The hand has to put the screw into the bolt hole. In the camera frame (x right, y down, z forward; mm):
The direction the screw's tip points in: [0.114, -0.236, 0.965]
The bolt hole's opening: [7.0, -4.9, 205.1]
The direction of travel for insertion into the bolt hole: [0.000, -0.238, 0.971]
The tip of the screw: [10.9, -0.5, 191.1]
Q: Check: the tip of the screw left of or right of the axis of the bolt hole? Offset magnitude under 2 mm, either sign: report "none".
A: Right
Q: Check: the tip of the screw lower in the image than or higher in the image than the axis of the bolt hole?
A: Lower
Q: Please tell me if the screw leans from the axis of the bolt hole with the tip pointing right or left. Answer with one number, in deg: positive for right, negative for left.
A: 7
